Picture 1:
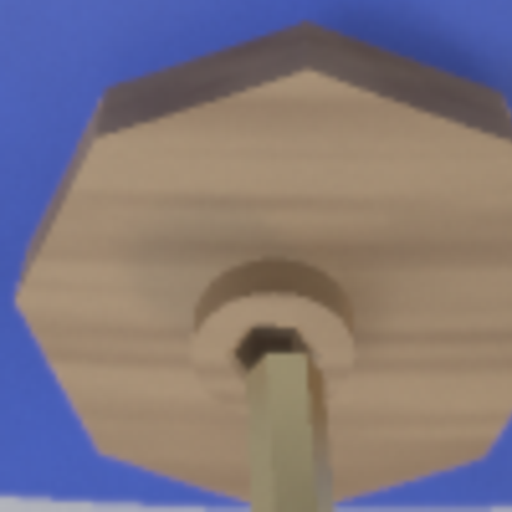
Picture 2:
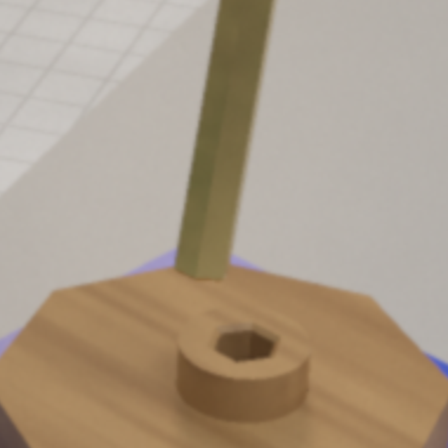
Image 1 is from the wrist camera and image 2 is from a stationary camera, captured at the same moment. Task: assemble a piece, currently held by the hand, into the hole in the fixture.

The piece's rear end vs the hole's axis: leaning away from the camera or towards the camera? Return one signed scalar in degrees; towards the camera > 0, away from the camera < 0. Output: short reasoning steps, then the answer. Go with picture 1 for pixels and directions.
If it were straight, the piece would be seen about 37° from end-on
It's seen about 51° from end-on
Its rear end leans 51 - 37 = 14° away from the camera, so its leading end points towards the camera
Answer: -14

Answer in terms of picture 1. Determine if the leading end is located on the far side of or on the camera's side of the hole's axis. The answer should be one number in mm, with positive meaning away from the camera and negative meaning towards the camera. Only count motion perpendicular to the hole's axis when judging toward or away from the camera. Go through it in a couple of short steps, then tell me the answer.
Picture 1: leading end at [284, 370], hole at [273, 356]
Picture 2: leading end at [200, 272], hole at [244, 341]
Let g be the gap along the axis, d the offset away from picture 1's camera, and s the offset to the right in picture 1
s ≈ 1.1 mm
In picture 1 it looks 1.3 mm out along the axis: 0.59 g + 0.81 d = 1.3
In picture 2 it looks 7.6 mm out along the axis: 0.84 g + 0.42 d + 0.34 s = 7.6
Solving: g = 12.3 mm, d = -7.3 mm
Answer: -7.3
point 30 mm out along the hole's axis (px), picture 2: [257, 120]
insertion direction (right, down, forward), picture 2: [-0.01, 0.88, 0.48]
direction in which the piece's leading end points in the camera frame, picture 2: [-0.14, 0.95, 0.28]
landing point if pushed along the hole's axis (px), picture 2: [196, 362]
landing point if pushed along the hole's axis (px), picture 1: [285, 297]

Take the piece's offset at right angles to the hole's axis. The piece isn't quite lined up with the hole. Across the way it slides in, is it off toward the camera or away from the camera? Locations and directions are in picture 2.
toward

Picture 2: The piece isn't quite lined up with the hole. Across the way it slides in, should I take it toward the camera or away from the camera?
away
